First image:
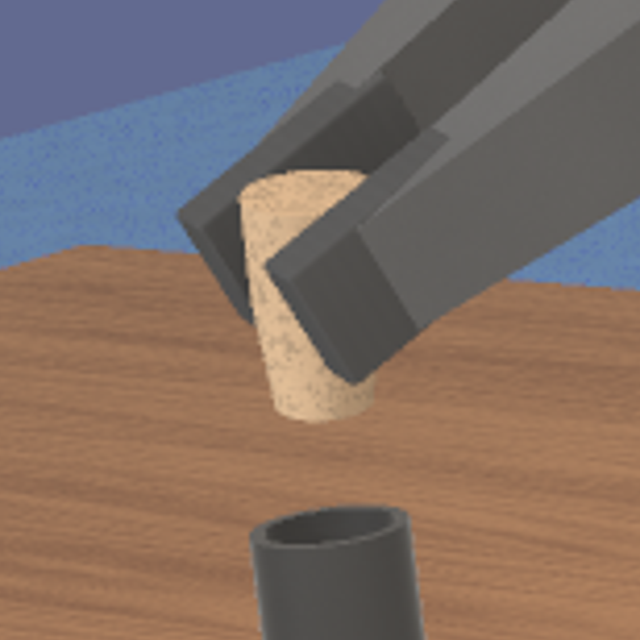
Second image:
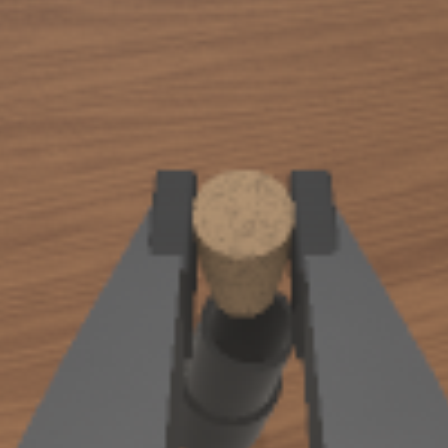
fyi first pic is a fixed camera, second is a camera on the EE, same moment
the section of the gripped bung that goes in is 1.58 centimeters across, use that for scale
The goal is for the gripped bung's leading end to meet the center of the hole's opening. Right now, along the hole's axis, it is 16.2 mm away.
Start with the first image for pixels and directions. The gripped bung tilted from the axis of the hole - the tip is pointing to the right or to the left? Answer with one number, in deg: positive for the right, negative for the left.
-3
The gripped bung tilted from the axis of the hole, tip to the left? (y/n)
Yes
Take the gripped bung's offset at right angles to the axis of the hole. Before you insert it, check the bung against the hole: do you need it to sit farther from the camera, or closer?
Farther
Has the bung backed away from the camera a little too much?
No
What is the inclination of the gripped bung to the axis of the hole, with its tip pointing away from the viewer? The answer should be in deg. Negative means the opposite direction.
+8
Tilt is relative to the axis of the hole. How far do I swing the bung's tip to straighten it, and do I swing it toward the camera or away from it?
8°, toward the camera
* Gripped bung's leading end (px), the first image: (324, 403)
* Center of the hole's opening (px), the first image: (329, 526)
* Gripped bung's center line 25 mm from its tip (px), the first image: (310, 208)
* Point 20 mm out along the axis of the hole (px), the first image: (308, 367)
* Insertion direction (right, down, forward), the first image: [0.12, 0.97, 0.21]
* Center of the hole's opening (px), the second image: (249, 325)
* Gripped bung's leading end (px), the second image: (243, 287)
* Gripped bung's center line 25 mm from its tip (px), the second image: (243, 219)
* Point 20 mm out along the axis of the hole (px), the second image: (267, 281)
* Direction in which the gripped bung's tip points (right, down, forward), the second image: [-0.02, 0.54, 0.84]
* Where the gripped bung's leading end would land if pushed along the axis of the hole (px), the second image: (231, 322)
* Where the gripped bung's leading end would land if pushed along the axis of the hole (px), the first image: (341, 531)
